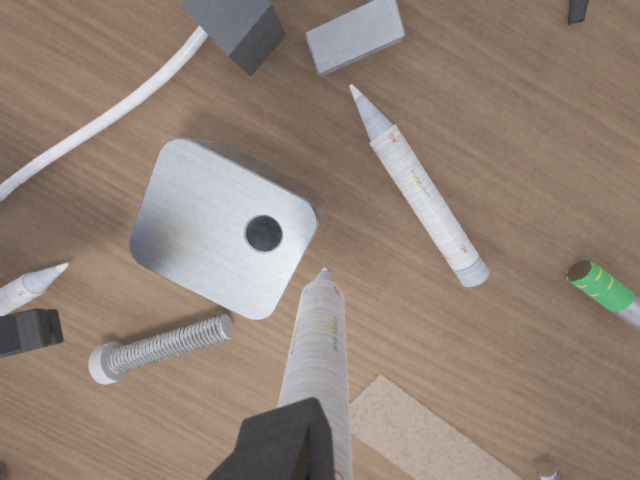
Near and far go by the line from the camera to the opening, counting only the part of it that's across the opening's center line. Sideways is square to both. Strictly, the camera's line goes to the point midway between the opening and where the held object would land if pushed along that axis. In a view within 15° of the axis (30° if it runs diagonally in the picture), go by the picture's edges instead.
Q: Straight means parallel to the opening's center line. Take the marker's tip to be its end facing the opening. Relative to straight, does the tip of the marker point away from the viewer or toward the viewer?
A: toward
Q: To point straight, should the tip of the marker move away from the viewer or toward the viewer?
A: away
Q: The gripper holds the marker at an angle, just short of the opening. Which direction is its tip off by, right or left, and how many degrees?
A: Left, 4 degrees
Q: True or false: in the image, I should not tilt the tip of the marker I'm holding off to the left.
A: True
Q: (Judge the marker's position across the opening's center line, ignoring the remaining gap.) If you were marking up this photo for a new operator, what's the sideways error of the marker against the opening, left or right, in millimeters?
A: Right, 31 mm
